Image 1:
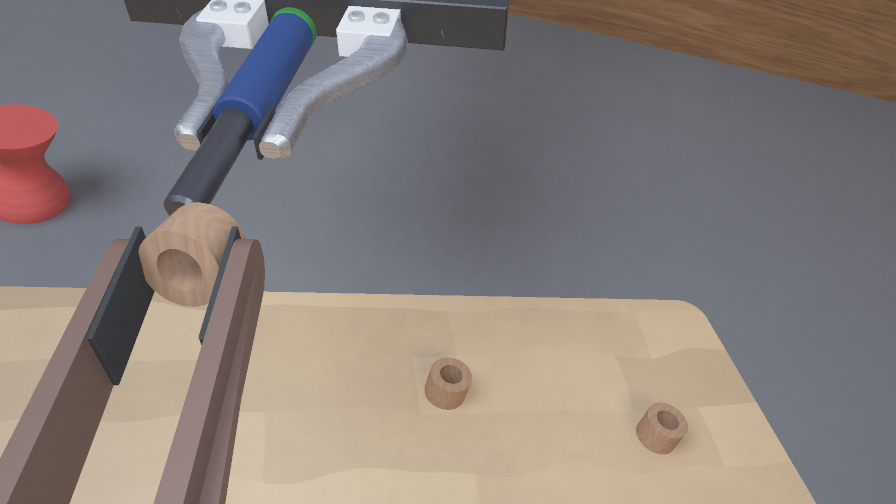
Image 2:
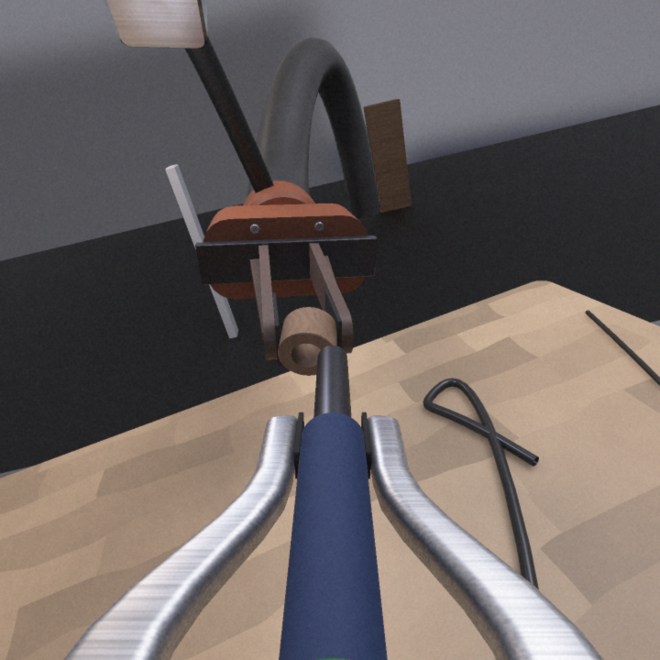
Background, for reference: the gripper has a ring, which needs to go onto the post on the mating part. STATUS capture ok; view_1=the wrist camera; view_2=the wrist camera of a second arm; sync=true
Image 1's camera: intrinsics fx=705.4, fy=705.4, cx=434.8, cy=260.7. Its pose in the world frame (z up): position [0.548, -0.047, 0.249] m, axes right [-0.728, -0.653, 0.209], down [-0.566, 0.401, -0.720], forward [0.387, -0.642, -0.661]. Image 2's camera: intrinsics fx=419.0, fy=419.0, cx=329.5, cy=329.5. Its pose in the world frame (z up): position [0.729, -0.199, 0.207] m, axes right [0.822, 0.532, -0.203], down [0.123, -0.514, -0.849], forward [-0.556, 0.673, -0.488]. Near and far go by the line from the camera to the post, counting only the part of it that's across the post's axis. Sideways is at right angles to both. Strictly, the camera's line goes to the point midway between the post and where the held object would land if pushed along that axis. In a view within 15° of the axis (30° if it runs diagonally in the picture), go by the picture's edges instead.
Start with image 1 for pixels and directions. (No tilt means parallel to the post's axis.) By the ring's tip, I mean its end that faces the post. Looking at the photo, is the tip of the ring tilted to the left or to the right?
To the right.

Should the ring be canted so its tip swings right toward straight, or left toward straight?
Left

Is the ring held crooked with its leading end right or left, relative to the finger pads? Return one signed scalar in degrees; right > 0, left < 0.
11

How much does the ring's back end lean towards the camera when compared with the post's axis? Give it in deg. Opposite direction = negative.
11
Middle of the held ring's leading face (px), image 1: (208, 239)
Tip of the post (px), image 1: (181, 213)
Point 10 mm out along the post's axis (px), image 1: (162, 243)
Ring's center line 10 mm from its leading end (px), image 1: (187, 261)
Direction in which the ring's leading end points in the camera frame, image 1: [0.19, -0.51, 0.84]
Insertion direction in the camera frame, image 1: [0.16, -0.71, 0.69]
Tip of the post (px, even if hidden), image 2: (332, 357)
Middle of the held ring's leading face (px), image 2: (306, 355)
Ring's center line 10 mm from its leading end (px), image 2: (309, 335)
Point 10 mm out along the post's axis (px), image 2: (332, 342)
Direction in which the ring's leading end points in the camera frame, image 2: [-0.04, 0.63, -0.77]
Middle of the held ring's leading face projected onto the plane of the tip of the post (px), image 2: (306, 363)
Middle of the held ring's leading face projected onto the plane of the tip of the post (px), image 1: (217, 224)

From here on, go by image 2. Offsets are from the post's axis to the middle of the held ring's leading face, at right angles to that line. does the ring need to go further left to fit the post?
no

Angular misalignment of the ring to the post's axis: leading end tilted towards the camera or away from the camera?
Away

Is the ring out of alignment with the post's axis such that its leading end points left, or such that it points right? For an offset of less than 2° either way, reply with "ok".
ok
